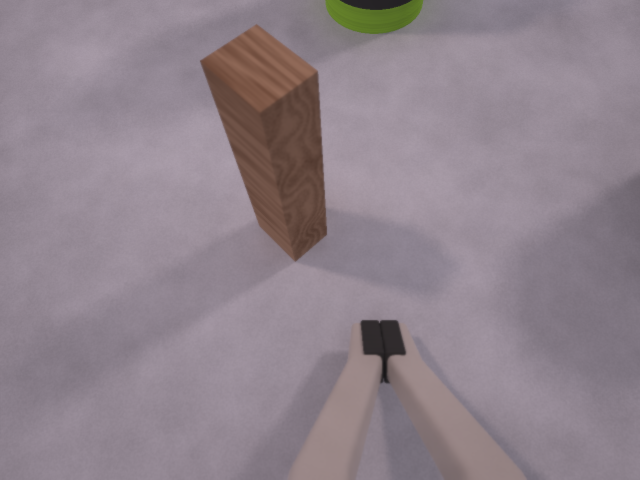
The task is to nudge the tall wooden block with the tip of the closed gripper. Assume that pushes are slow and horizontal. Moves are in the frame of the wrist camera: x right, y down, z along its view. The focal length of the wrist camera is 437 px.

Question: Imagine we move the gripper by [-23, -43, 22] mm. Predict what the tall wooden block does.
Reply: It slides, and turns counterclockwise by about 15° (seen from above).

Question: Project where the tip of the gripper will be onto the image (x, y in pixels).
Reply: [319, 222]

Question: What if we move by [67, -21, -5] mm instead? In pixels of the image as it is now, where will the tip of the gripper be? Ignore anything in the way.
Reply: [563, 279]
